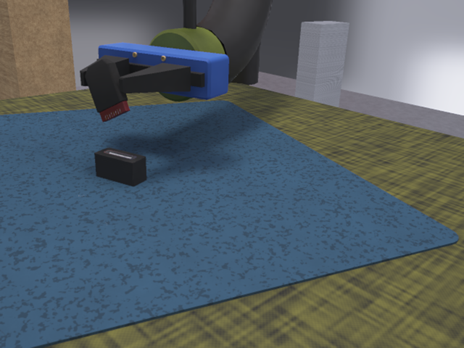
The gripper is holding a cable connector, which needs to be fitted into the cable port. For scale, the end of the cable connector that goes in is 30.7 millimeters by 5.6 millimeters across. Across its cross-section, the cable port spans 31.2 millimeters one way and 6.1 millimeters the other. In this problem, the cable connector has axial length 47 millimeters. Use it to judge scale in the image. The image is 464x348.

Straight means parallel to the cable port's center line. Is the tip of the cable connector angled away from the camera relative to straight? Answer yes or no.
no
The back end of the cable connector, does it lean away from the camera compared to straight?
Yes
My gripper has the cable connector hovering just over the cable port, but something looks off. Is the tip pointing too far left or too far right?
Too far right.
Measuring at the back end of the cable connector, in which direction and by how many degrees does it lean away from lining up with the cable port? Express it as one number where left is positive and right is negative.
+15.5°
